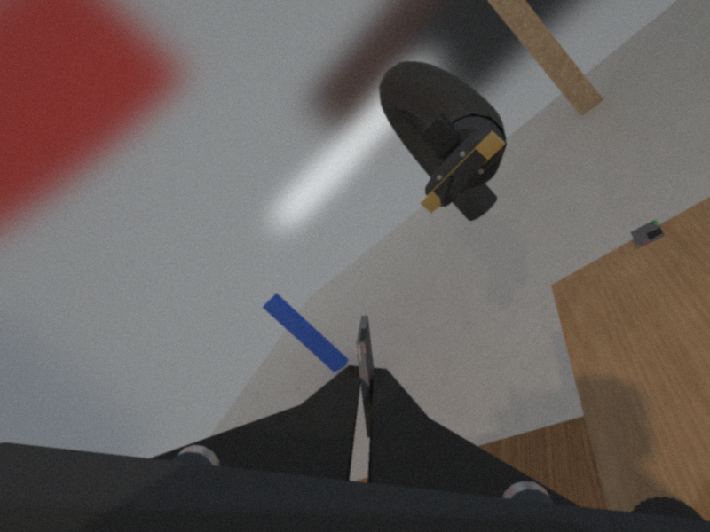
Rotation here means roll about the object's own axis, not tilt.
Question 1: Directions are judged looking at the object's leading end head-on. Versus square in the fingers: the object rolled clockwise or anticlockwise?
Clockwise
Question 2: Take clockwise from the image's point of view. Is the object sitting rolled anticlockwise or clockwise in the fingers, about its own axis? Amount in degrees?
Anticlockwise, 11°
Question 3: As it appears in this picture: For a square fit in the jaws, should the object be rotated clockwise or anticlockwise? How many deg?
Clockwise, 11°
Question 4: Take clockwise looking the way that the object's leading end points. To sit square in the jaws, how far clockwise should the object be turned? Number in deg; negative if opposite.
11
